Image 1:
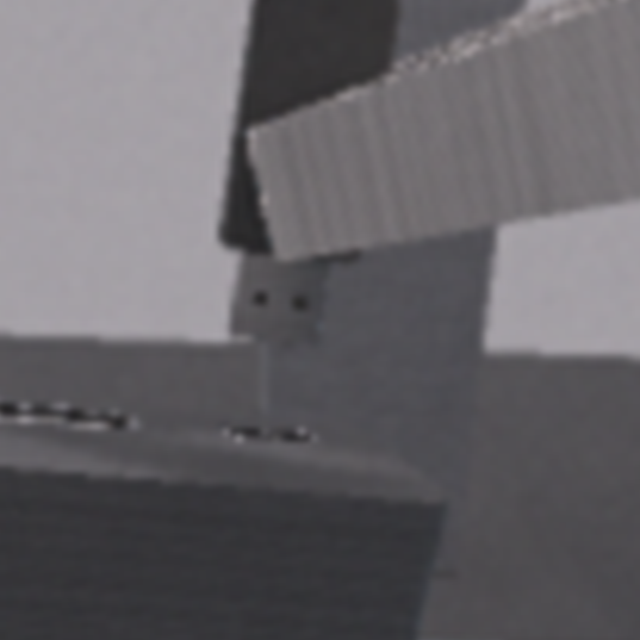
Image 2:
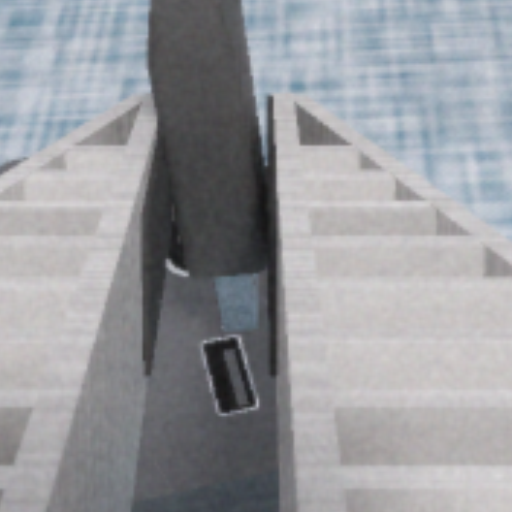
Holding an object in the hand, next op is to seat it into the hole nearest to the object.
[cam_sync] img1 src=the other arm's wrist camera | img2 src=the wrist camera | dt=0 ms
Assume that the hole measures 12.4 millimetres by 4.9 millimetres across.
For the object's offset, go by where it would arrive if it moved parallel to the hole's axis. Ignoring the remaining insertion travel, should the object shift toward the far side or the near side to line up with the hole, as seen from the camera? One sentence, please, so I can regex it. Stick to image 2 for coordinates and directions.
It should shift toward the near side.

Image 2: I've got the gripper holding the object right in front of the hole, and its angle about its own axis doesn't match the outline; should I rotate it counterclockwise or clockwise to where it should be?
Rotate it 13° counterclockwise.

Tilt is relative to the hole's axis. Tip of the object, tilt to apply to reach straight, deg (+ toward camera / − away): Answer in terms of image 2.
-2°

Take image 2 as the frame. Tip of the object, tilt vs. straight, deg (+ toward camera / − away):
2°

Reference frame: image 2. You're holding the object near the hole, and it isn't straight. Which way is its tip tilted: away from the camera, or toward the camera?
toward

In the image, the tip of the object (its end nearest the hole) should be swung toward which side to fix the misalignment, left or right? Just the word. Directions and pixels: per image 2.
left

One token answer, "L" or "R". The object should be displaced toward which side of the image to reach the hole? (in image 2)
L

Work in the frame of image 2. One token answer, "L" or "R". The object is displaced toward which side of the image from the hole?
R

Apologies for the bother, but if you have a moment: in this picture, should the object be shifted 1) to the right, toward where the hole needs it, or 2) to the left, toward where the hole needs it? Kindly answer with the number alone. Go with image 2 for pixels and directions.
2
